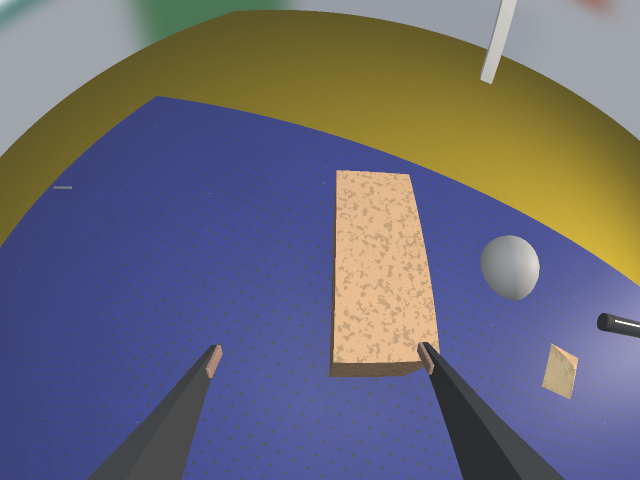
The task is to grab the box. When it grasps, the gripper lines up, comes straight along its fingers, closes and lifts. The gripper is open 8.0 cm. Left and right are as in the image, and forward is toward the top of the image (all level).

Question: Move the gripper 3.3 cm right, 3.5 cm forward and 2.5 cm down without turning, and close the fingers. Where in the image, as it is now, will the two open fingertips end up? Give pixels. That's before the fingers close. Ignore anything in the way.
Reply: [307, 296] and [450, 290]

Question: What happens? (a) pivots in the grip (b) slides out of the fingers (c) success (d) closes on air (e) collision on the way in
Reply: c

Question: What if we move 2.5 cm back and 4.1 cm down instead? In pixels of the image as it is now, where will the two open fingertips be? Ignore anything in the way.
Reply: [243, 409] and [396, 407]

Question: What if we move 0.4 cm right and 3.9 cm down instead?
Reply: [251, 364] and [401, 361]

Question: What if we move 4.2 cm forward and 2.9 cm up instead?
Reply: [216, 223] and [421, 220]

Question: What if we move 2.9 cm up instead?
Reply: [193, 329] and [444, 326]
